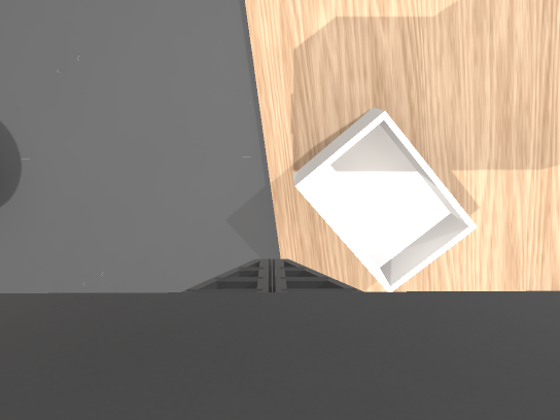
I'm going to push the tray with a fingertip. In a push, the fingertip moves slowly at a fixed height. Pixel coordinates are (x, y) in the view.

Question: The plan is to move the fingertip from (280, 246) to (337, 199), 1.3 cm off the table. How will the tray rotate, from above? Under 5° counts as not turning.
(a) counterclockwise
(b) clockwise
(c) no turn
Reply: b
